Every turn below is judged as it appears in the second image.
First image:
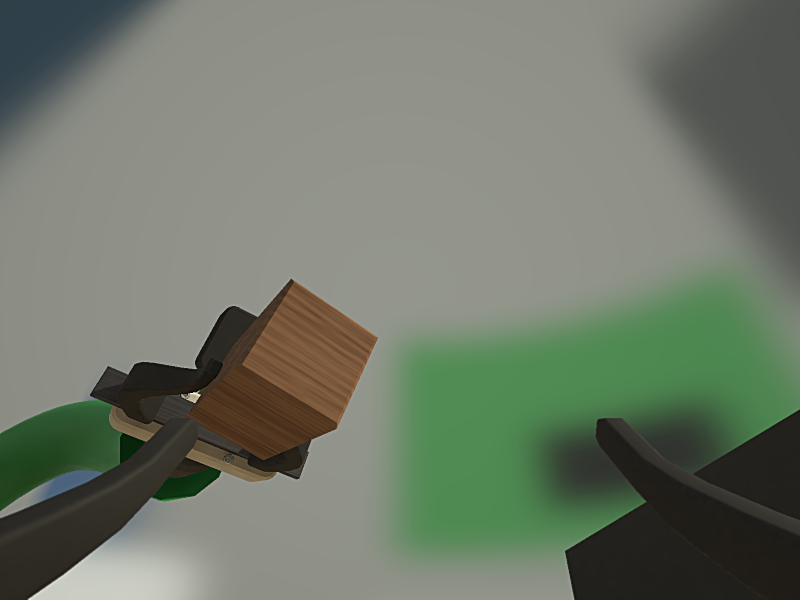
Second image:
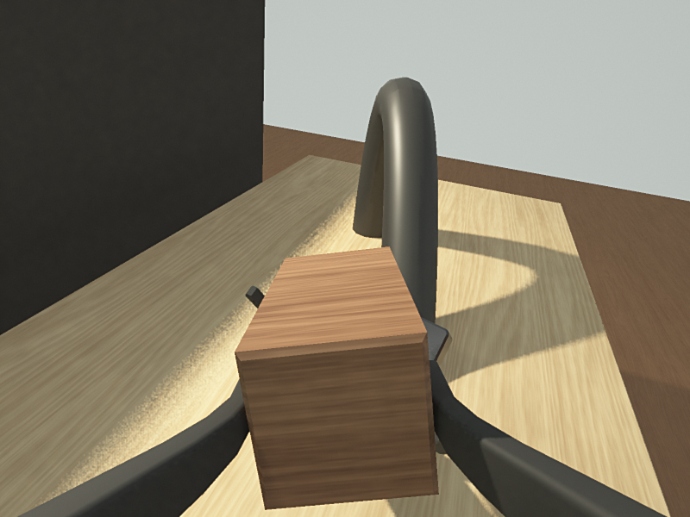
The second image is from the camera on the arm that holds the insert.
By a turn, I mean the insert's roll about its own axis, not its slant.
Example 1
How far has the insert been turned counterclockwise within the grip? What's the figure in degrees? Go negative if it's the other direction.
7
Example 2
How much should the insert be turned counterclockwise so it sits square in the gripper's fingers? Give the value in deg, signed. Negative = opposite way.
-7
